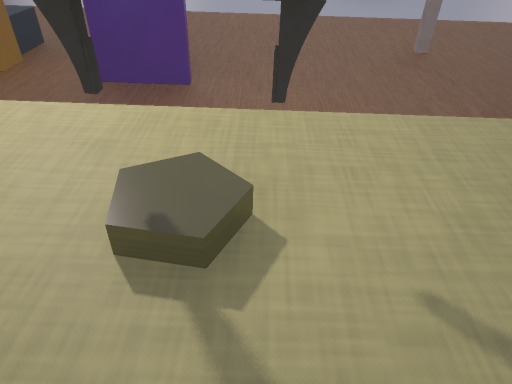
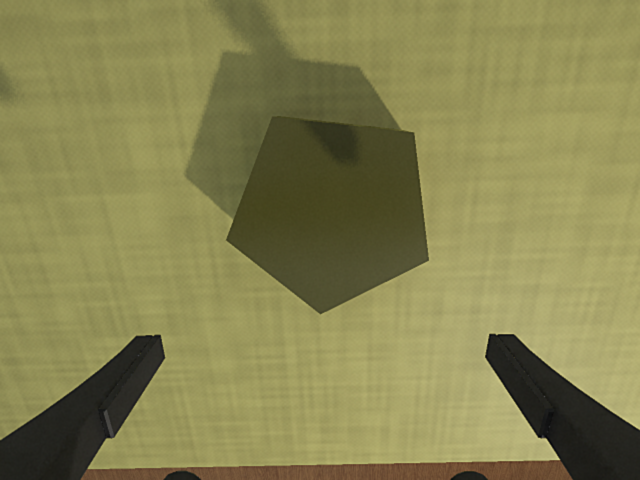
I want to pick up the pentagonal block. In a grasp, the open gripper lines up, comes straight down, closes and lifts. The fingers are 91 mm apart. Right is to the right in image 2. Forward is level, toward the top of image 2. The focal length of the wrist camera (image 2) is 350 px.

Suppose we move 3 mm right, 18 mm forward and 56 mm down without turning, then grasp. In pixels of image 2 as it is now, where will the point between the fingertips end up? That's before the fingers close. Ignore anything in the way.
[331, 224]

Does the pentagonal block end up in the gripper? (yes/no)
yes

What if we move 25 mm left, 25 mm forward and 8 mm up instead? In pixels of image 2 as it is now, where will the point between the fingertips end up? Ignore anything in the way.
[218, 279]

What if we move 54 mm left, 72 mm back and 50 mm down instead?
[212, 405]

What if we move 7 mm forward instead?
[324, 323]

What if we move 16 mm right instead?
[382, 345]
